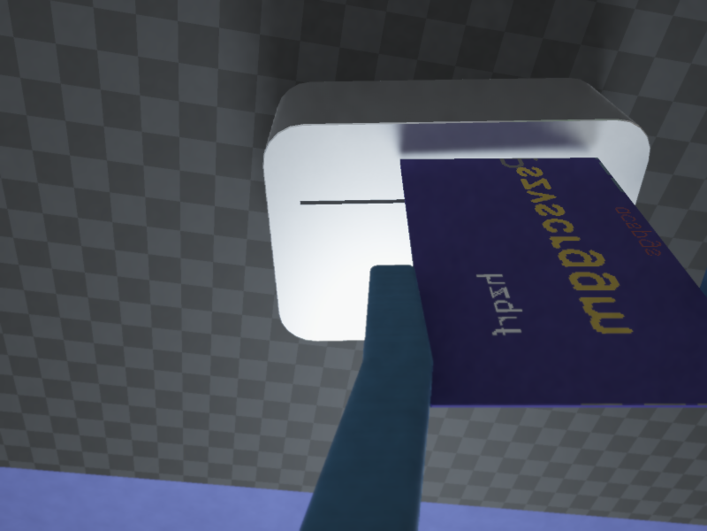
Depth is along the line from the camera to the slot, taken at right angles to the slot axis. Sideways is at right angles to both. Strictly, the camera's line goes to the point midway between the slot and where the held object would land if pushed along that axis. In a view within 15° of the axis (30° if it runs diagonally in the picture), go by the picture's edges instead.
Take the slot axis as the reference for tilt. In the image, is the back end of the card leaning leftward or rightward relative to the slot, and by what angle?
Leftward, 2°
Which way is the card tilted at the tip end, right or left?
Right
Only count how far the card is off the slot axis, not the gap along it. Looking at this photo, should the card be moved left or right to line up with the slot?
It should be moved left.
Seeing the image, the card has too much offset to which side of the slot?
The right
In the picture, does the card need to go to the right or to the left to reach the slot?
It needs to go to the left.
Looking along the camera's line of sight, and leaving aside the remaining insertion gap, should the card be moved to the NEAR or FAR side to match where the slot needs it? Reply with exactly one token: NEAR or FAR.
FAR
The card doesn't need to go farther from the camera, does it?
Yes, it does.
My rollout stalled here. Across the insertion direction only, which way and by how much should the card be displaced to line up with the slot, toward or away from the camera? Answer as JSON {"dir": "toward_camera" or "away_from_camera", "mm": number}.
{"dir": "away_from_camera", "mm": 2}
